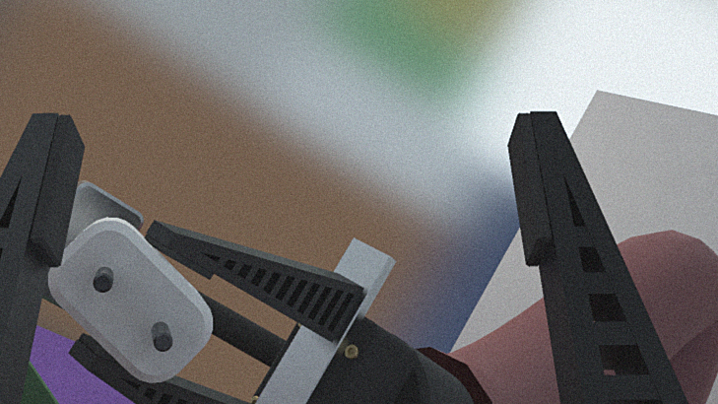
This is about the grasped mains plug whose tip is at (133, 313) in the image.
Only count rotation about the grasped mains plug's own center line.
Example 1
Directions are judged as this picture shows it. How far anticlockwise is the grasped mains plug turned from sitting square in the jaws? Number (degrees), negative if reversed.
-13

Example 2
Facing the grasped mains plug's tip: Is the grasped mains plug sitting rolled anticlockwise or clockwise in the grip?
Clockwise

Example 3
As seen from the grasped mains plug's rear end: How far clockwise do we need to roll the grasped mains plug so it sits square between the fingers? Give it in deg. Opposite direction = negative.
13
